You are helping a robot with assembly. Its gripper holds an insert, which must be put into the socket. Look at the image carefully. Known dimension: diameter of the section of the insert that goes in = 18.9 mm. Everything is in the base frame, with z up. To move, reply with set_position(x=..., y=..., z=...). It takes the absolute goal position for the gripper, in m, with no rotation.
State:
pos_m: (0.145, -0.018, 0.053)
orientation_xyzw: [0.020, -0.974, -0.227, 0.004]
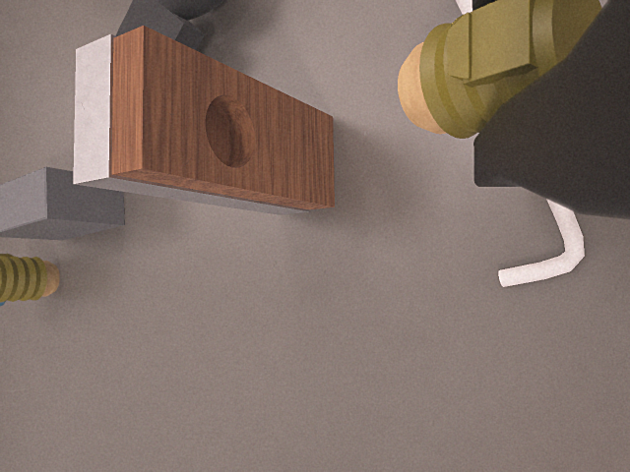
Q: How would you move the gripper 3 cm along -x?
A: set_position(x=0.115, y=-0.018, z=0.053)
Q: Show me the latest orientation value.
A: [0.020, -0.974, -0.227, 0.004]
